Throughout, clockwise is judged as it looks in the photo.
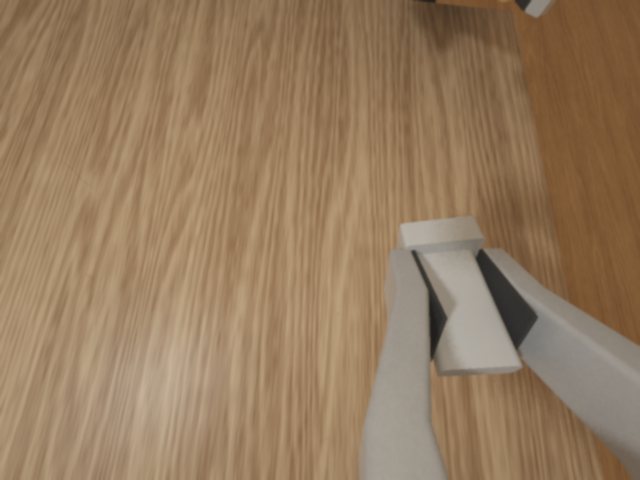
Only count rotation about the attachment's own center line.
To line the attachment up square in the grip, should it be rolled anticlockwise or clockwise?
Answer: clockwise
